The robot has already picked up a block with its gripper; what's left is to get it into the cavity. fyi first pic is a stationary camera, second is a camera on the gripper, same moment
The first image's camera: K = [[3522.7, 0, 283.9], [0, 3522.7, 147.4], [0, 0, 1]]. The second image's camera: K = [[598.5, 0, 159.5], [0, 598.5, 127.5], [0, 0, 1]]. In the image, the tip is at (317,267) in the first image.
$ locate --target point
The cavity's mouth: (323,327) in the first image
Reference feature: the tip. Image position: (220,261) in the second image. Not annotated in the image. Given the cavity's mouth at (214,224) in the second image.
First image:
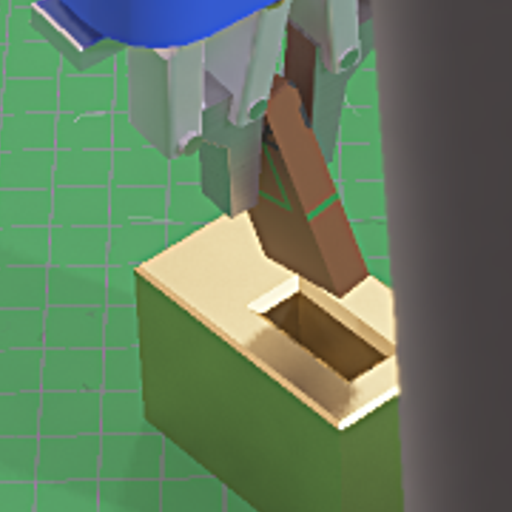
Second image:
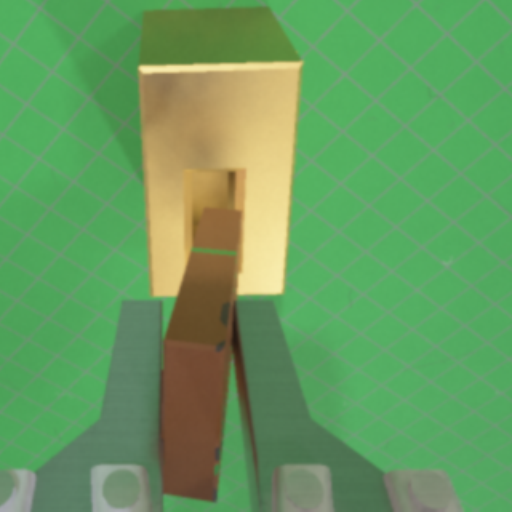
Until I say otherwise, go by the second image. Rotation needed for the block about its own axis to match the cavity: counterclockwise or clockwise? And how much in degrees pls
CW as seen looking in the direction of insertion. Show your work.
Across its tip, its midline runs from (204,259) to (236,262)
Matched to the cavity, that would run from (204,260) to (236,262)
So it's rolled about 2° clockwise
Answer: Counterclockwise, 2 degrees
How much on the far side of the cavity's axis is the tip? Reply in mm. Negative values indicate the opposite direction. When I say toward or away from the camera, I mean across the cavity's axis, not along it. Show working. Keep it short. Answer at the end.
The second image: tip at (220,261), cavity at (214,224)
The first image: tip at (317,267), cavity at (323,327)
Let g be the gap along the axis, d the offset away from the second image's camera, and s the offset to the right in the second image
s ≈ 0.3 mm
In the second image it looks 7.8 mm out along the axis: 0.59 g + 0.81 d = 7.8
In the first image it looks 11.6 mm out along the axis: 0.72 g - 0.46 d + 0.52 s = 11.6
Solving: g = 15.0 mm, d = -1.3 mm
Answer: -1.3
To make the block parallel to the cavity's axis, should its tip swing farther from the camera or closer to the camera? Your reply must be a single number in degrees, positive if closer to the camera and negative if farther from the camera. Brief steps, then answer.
If it were straight, the block would be seen about 40° from end-on
It's seen about 26° from end-on
Its rear end leans 40 - 26 = 14° closer to the camera, so its tip points farther from the camera
Answer: 14
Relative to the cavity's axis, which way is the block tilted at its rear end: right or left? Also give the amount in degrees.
Left, 8 degrees
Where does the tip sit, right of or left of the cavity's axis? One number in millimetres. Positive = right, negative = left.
0.3
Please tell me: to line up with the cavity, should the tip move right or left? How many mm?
Left, 0.3 mm
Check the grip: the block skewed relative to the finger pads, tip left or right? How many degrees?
Right, 10 degrees
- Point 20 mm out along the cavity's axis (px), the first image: (321,253)
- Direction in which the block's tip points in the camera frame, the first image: [0.30, 0.76, 0.58]
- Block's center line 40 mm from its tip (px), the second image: (198,381)
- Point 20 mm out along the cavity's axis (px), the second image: (222,282)
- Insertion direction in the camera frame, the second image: [0.00, -0.45, 0.89]
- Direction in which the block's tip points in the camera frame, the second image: [0.18, -0.22, 0.96]
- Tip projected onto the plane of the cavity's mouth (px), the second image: (214,219)
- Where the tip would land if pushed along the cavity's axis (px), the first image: (319,323)
